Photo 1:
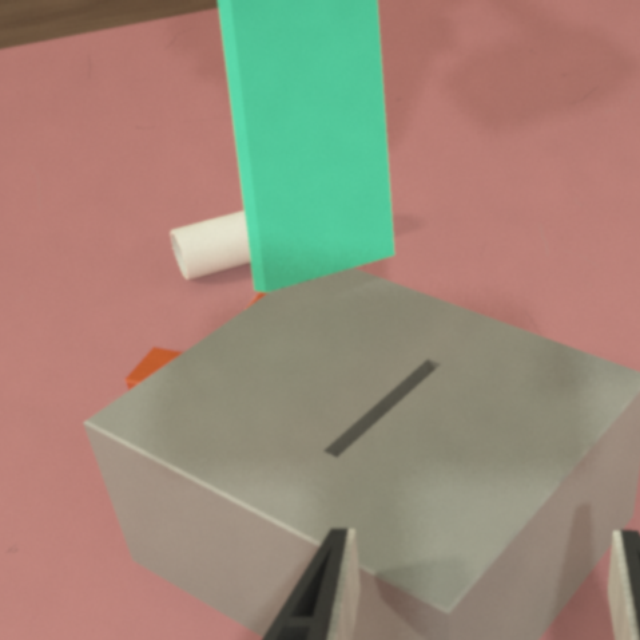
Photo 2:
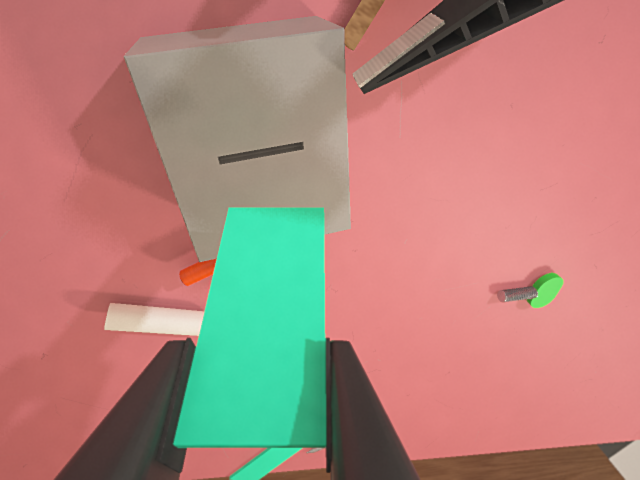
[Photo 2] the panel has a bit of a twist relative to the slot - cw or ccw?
cw
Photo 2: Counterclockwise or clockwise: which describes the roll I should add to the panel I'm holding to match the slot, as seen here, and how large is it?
Counterclockwise, 3°.
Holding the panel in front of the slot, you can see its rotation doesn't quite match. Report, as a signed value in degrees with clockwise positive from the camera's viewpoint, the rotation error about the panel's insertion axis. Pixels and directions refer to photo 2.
+3 degrees
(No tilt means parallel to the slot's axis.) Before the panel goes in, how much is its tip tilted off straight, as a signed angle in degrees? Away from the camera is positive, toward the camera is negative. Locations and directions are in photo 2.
-11°
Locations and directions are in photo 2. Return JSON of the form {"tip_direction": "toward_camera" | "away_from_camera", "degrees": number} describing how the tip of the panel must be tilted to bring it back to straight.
{"tip_direction": "away_from_camera", "degrees": 11}
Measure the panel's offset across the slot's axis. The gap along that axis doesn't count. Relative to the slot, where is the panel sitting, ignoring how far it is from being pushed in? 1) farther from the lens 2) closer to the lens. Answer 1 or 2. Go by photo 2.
1
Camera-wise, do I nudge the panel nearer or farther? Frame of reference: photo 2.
nearer
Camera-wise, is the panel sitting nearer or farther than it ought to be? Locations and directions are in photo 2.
farther
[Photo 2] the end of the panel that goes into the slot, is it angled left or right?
right
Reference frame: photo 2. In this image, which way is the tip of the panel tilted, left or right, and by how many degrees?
Right, 16 degrees
